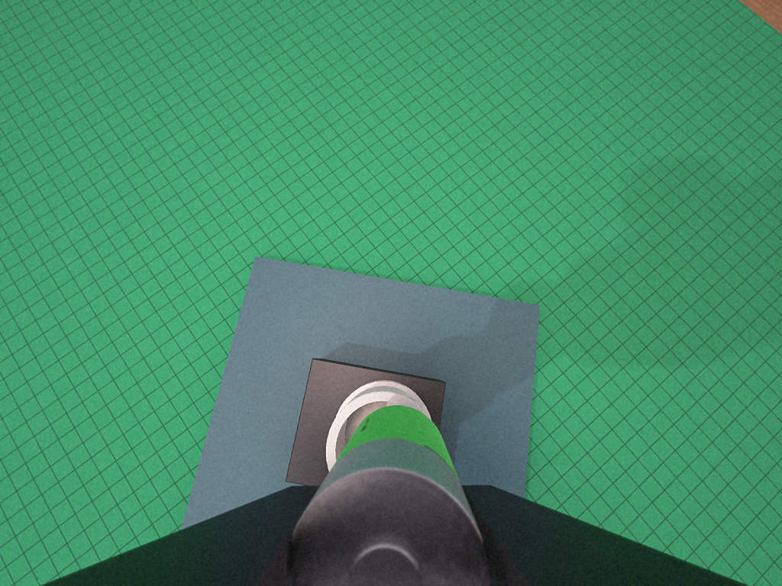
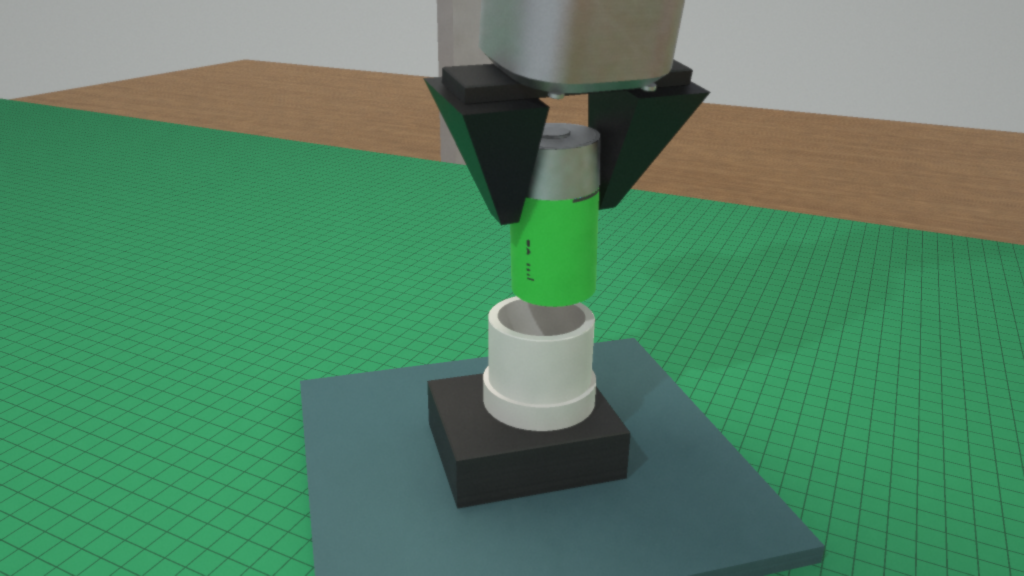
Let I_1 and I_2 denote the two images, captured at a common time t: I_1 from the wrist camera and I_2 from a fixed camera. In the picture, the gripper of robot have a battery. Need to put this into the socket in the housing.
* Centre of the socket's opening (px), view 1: x=381, y=449
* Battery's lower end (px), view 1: x=397, y=455
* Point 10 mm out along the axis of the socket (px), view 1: x=381, y=457
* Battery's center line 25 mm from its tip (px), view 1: x=394, y=485
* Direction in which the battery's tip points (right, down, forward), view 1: [0.05, 0.17, 0.98]
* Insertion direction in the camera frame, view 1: [0.00, 0.20, 0.98]
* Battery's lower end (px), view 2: x=553, y=287
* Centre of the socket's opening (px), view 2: x=541, y=315
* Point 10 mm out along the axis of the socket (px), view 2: x=542, y=292
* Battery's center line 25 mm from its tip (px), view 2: x=553, y=228
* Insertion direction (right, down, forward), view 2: [-0.01, 0.91, 0.41]
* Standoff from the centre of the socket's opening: 10.9 mm
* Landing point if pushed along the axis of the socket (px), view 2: x=552, y=312
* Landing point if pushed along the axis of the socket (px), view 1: x=396, y=447
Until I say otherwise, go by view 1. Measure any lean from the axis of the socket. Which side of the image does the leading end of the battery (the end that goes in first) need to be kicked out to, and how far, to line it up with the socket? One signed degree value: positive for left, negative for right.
3°
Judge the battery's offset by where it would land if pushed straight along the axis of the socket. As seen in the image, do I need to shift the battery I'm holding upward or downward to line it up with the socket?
downward
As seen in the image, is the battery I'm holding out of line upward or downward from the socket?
upward
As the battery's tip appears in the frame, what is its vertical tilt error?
Tip tilted up
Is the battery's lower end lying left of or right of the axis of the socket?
Right
